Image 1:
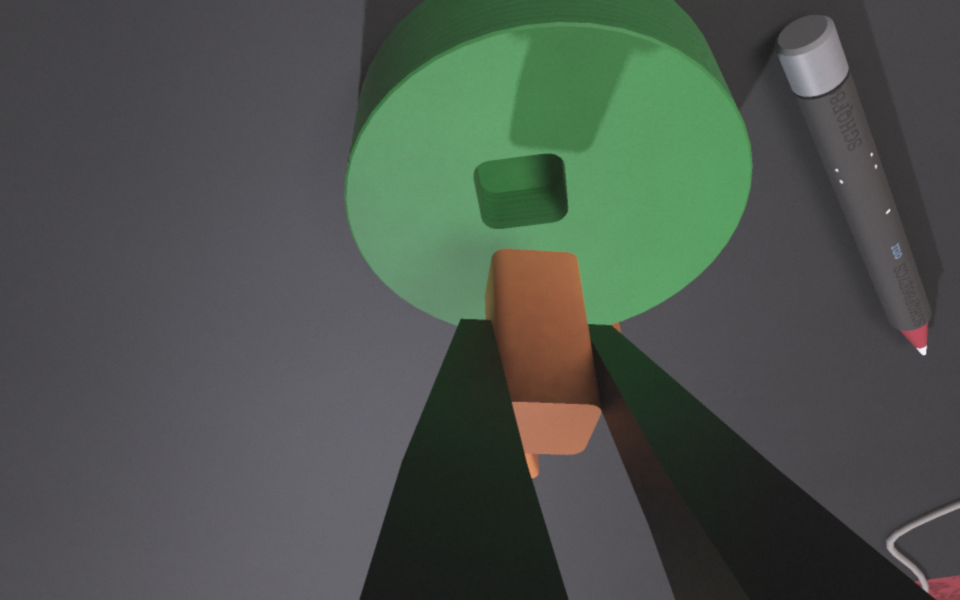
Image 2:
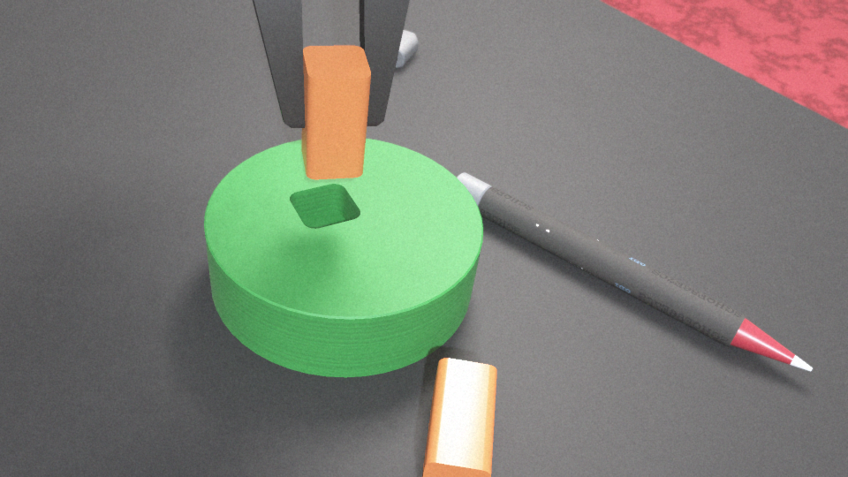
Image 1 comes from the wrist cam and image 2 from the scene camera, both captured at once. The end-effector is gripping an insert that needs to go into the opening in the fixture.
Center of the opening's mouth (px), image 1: [521, 193]
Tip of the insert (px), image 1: [529, 279]
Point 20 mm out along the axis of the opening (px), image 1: [527, 257]
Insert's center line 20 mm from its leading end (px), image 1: [537, 359]
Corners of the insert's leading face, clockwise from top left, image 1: [493, 247], [580, 252], [563, 308], [483, 304]
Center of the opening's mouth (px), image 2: [324, 205]
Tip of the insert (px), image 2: [332, 160]
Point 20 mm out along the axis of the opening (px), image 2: [326, 156]
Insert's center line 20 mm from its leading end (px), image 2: [334, 106]
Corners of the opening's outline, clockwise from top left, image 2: [286, 194], [340, 181], [364, 216], [307, 231]
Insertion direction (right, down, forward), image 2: [-0.10, 0.75, 0.66]
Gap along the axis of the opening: 21.7 mm
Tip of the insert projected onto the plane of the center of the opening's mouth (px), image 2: [330, 214]
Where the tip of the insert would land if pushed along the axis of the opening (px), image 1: [523, 209]

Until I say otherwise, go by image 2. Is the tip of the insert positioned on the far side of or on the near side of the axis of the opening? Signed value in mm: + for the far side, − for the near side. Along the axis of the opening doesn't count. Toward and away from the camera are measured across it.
-4.5

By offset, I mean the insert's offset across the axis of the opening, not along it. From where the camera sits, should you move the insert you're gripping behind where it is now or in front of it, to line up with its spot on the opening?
Behind

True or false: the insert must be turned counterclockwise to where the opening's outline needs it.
True

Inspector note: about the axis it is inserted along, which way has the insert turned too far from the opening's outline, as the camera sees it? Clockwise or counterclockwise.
clockwise

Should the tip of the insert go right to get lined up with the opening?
No

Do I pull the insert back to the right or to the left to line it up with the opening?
left

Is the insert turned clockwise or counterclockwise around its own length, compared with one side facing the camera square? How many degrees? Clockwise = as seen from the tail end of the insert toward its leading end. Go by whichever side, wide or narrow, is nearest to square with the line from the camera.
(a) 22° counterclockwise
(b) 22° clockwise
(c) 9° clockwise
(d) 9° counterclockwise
d

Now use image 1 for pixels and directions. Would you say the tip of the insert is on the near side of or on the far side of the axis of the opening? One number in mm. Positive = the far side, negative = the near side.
4.8

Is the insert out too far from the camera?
Yes
